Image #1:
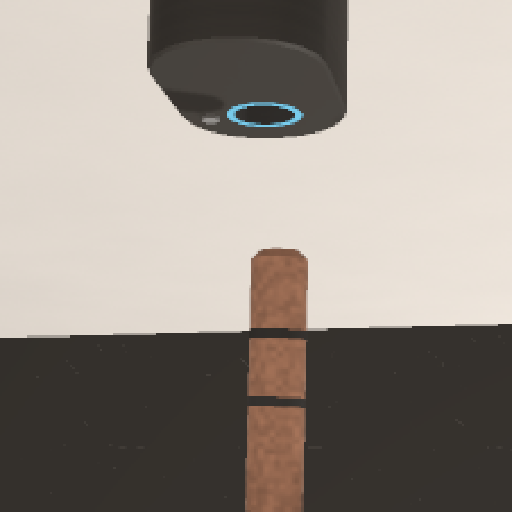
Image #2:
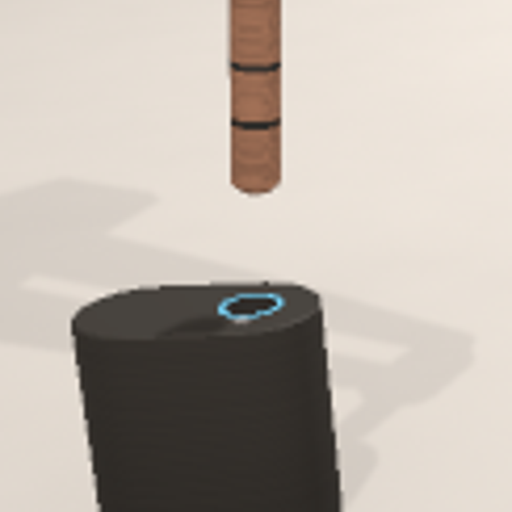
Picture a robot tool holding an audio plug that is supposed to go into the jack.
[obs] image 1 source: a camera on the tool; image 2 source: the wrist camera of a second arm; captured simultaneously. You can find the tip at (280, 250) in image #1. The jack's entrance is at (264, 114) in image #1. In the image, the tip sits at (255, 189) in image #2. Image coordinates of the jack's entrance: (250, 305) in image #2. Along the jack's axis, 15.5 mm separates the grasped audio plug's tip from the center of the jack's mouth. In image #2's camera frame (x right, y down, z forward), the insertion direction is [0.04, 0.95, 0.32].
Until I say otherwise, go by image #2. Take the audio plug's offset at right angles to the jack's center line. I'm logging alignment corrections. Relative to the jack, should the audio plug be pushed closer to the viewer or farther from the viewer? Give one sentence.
It should be pushed closer to the viewer.
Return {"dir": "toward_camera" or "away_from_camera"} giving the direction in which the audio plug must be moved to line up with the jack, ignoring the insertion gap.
{"dir": "toward_camera"}
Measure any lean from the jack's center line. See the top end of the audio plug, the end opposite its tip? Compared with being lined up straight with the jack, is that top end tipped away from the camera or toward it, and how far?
Toward the camera, 3 degrees.
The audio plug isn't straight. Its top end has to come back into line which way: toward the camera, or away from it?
away
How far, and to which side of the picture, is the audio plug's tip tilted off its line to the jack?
6° to the left
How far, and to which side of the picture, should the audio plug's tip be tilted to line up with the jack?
6° to the right
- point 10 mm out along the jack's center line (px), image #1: (262, 199)
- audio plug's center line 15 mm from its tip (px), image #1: (276, 384)
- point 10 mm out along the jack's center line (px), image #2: (242, 234)
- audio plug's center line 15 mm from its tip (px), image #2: (255, 77)
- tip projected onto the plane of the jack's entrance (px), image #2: (268, 300)
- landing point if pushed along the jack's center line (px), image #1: (282, 119)
